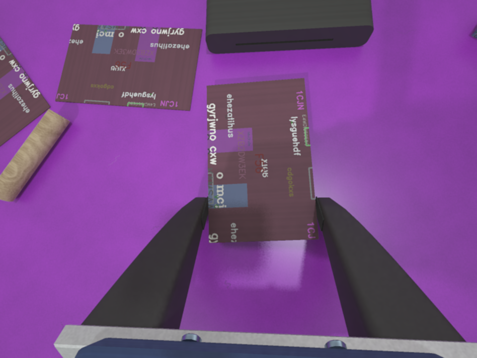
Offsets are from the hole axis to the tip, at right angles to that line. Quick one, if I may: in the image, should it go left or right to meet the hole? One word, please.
right
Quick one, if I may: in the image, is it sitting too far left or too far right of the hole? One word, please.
left
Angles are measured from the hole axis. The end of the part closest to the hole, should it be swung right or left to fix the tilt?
It should be swung right.
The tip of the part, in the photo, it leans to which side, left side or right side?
left
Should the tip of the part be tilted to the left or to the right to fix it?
The tip should be tilted to the right.
